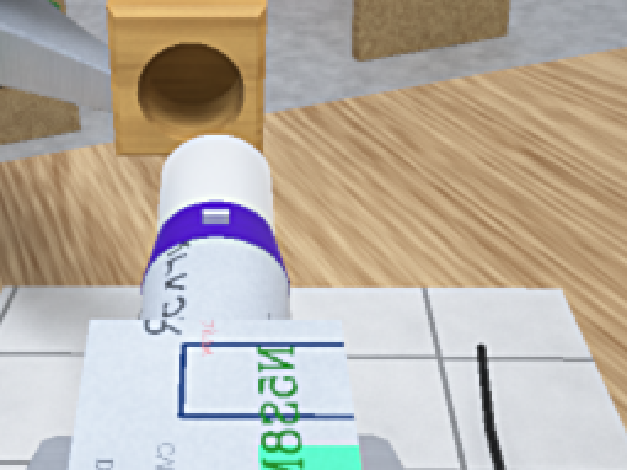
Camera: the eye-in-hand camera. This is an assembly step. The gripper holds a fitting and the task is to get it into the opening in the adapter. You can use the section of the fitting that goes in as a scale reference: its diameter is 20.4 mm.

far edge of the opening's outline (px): (190, 141)
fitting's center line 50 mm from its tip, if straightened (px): (217, 354)
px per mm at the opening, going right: 5.2
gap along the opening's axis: 13.1 mm
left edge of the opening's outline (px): (137, 92)
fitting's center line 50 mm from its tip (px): (215, 393)
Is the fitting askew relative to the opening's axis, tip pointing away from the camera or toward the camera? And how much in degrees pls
toward, 9°
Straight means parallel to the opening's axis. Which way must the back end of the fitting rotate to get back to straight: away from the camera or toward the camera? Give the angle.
Toward the camera, 9°
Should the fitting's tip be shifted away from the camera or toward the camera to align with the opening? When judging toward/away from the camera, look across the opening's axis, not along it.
toward
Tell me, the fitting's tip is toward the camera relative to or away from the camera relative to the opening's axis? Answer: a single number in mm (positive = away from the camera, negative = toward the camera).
10.9
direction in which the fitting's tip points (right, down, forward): [0.00, -0.62, 0.78]
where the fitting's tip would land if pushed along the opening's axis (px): (216, 144)
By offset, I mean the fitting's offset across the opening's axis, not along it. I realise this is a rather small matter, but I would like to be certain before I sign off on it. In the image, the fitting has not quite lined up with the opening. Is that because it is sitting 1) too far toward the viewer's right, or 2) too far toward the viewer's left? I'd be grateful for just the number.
1
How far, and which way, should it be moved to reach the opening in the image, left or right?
5.1 mm left
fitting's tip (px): (216, 177)
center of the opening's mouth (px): (191, 93)
